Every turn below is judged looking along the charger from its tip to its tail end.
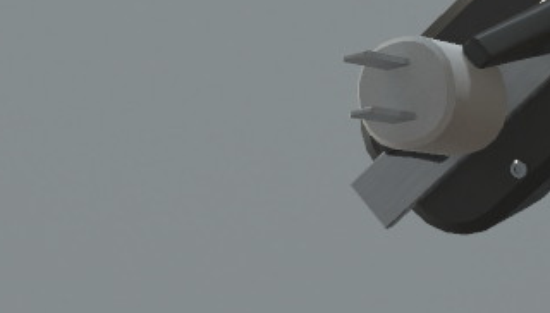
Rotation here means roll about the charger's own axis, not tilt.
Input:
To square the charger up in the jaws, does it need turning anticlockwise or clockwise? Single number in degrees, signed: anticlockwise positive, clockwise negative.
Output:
30
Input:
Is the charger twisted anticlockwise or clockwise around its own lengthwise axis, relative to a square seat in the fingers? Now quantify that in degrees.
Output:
30° clockwise
